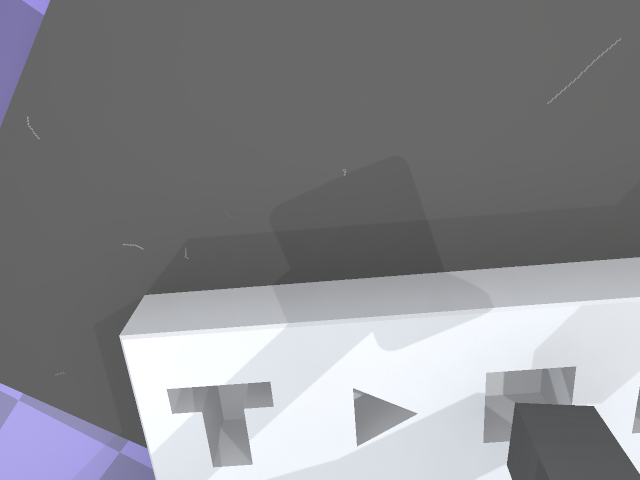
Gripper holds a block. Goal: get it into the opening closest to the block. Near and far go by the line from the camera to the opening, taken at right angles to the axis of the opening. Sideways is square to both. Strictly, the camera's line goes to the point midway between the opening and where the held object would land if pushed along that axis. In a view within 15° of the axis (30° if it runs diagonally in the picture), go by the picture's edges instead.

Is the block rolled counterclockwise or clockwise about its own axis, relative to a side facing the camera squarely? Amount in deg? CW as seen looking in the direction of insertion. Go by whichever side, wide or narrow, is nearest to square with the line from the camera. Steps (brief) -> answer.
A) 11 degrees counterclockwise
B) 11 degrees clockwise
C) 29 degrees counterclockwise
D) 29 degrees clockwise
Across its tip, its midline runs from (512, 433) to (585, 436)
Square to the camera, that would run from (514, 447) to (583, 422)
So it's rolled about 29° clockwise
Final answer: D

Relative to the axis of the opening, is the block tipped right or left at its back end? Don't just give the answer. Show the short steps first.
Tip at (548, 435)
10 mm back along its center line: (560, 459)
If it were straight, that would be at (563, 461)
The difference has a component of 1.5 px left
At about 3.8 px/mm, that's 1.5 / 3.8 = 0.4 mm
Its back end leans asin(0.4 / 10) = 2° that way, so its tip points right
Final answer: Left

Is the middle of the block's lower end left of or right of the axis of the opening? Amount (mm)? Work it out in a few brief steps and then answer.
Tip at (548, 435), opening at (528, 405)
Gap along the axis ≈ 12.8 mm
Pushed straight in, it lands at (531, 405)
Its miss has a component of 3.0 px right
Scale that way ≈ 3.31 px/mm
Offset = 3.0 / 3.31 = 0.9 mm
Final answer: 0.9 mm right

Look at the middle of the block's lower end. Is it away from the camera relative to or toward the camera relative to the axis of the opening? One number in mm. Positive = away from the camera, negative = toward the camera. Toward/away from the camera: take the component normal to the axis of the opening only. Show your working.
Tip at (548, 435), opening at (528, 405)
Gap along the axis ≈ 12.8 mm
Pushed straight in, it lands at (531, 405)
Its miss has a component of 1.5 px away from the camera
Scale that way ≈ 2.58 px/mm
Offset = 1.5 / 2.58 = 0.6 mm
Final answer: 0.6

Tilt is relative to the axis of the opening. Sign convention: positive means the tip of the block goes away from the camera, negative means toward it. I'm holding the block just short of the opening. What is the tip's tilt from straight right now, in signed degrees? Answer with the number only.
5

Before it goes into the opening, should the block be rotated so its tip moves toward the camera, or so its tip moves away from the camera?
It should be rotated so its tip moves toward the camera.

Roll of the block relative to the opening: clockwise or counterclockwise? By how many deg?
4 degrees clockwise

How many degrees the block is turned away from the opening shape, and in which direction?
4° clockwise

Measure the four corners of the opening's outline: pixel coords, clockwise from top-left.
(486, 372), (576, 366), (568, 437), (483, 443)

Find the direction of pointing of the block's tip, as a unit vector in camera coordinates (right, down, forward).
[0.08, -0.32, 0.95]

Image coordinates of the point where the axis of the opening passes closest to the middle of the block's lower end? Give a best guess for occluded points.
(544, 435)
